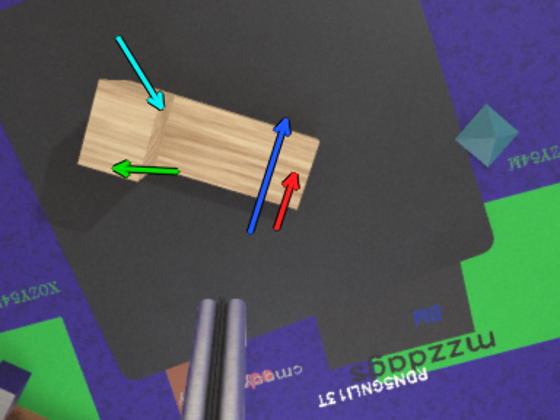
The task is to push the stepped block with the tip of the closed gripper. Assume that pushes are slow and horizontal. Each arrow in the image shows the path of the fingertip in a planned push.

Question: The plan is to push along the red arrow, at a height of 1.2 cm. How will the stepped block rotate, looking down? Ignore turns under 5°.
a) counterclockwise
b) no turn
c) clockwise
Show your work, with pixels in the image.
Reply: The push goes from (276, 228) to (294, 175).
In the image, it goes mostly up.
The center of mass is at (180, 138).
The push's line passes right of the center of mass.
Pushing up, right of the center of mass, turns it counterclockwise.
Answer: a
